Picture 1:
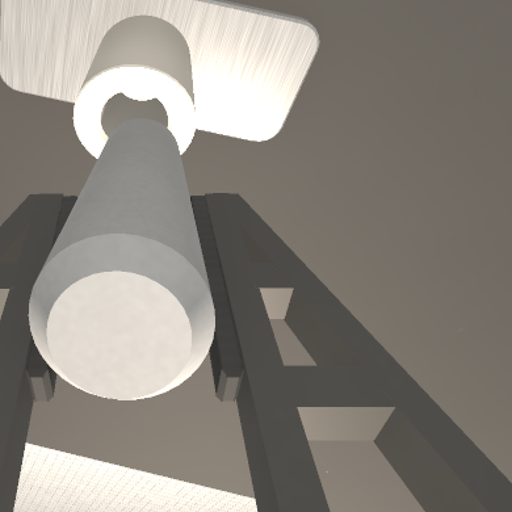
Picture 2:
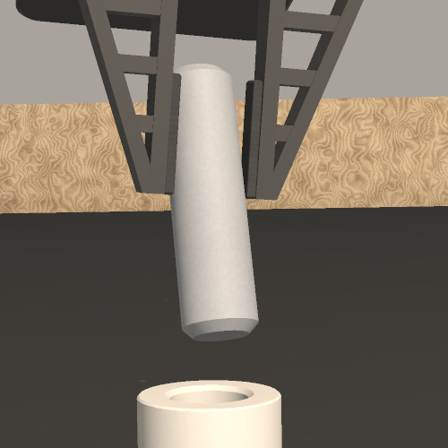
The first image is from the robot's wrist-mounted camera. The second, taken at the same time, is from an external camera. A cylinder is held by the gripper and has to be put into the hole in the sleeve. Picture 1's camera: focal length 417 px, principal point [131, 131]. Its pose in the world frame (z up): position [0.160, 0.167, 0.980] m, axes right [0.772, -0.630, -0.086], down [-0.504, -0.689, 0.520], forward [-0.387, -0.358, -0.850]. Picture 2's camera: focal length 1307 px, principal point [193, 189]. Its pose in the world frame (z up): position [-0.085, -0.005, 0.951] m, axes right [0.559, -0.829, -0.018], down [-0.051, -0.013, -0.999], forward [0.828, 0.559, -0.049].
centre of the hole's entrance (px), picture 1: [133, 122]
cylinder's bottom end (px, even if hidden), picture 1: [142, 152]
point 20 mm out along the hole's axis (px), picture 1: [125, 176]
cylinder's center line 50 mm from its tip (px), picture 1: [123, 299]
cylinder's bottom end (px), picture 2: [221, 336]
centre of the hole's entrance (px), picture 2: [208, 393]
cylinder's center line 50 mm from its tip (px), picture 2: [197, 95]
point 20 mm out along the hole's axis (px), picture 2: [207, 291]
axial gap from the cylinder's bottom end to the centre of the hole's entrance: 11.2 mm
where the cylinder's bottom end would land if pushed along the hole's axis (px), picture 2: [222, 393]
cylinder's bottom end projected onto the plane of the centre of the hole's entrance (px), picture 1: [145, 124]
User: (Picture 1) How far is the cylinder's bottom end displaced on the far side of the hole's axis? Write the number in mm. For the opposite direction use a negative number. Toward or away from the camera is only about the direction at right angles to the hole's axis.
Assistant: 0.1
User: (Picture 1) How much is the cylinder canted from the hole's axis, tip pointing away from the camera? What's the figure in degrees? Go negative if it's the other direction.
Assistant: 19.7
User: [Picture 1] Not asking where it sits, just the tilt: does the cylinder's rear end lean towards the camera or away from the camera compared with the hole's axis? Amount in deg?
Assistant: towards, 19.7°
